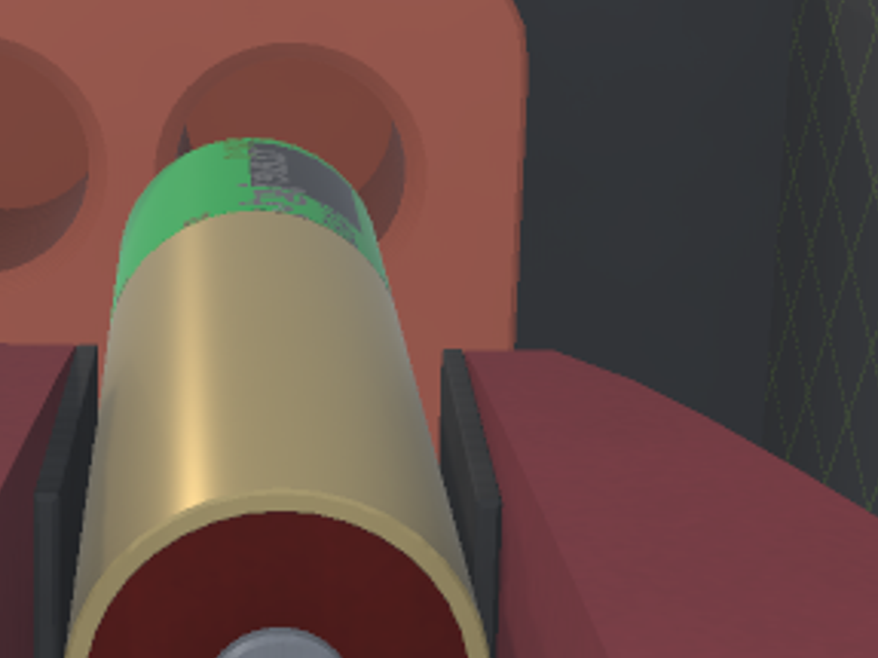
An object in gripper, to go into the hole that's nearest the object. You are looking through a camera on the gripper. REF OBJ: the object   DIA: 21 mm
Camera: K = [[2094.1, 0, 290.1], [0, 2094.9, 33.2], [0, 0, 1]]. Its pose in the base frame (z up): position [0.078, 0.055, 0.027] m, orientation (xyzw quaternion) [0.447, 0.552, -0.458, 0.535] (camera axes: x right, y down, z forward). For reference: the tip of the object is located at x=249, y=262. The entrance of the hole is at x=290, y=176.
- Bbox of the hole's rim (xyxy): [175, 63, 406, 287]
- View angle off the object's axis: 17.4 degrees
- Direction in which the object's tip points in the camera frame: [-0.04, -0.19, 0.98]
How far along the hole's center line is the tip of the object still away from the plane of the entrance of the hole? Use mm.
Hard to tell from nearly end-on: about 13 to 33 mm. A side view would settle it.
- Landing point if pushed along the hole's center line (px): x=252, y=190
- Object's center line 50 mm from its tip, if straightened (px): x=236, y=510
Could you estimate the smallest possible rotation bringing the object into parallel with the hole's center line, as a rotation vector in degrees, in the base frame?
[2, 0, 1]
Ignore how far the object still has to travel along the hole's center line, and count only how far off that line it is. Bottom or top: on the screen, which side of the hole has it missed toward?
bottom
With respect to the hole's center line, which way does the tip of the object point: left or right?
Left
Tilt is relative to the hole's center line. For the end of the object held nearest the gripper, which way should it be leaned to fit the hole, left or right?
left
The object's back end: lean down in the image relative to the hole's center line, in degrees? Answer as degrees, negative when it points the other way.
0.7
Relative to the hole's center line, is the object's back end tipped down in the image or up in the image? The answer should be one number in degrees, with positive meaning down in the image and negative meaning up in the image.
0.7
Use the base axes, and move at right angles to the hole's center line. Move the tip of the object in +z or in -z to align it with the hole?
-z
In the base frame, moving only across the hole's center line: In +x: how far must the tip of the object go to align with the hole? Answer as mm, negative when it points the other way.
-1.4
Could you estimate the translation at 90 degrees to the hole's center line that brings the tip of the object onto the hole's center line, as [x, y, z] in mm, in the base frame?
[-1.4, 0.0, -3.4]
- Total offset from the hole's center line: 3.7 mm
